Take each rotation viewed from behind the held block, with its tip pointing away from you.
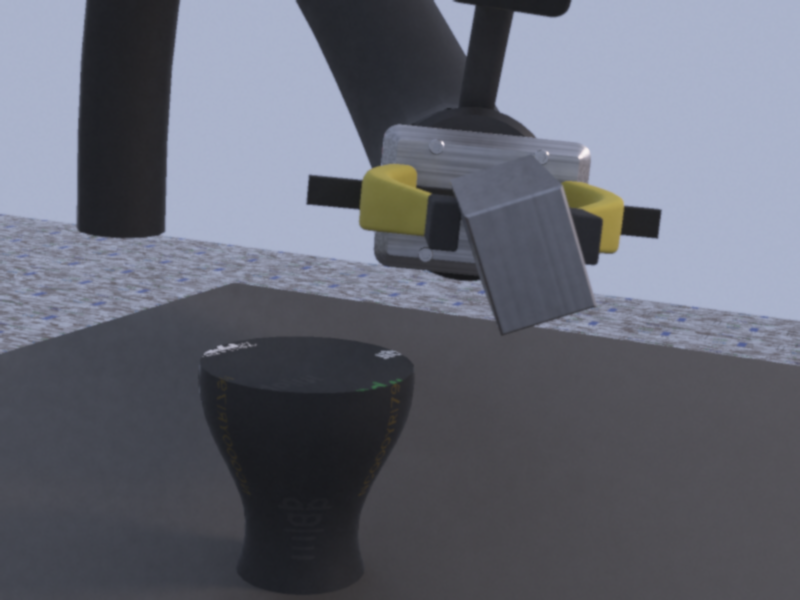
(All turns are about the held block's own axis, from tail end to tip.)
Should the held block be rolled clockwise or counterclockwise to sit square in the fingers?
Counterclockwise
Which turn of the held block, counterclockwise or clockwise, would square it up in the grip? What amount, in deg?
23 degrees counterclockwise
